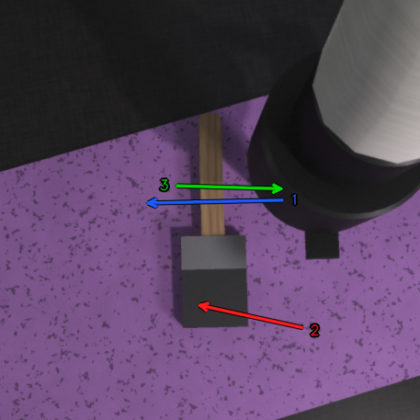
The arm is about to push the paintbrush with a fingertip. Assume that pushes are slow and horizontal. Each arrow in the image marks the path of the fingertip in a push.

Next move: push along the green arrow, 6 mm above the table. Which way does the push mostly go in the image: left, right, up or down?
right

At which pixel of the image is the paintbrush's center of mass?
(212, 241)

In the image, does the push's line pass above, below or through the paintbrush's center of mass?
Above it

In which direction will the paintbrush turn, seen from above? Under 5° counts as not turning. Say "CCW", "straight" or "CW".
CW
